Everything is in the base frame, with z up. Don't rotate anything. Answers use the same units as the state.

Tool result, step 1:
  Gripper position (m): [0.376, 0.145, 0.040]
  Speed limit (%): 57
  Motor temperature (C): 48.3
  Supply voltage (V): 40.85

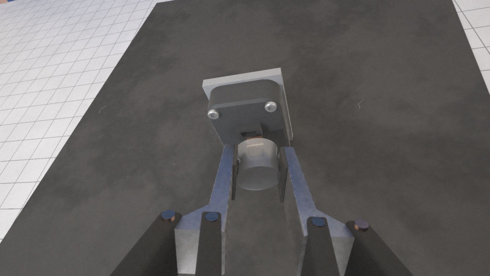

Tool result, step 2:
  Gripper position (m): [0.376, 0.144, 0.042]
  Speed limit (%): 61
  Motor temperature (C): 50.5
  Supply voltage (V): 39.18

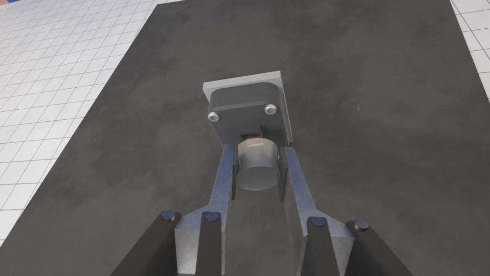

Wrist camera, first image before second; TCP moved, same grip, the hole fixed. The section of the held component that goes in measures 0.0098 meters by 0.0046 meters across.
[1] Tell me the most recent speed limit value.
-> 61%
